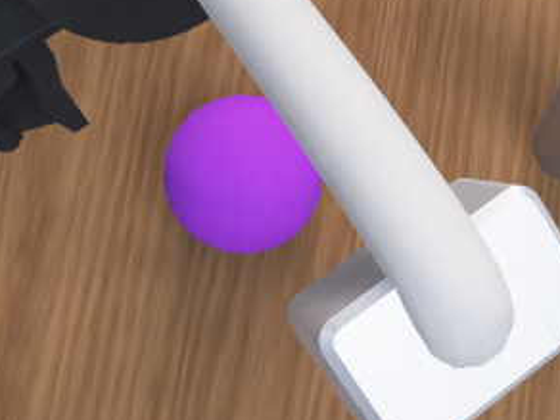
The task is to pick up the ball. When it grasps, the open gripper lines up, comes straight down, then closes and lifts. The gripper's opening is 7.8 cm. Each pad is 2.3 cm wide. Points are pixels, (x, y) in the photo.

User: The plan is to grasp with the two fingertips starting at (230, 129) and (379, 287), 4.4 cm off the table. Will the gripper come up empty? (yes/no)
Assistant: yes
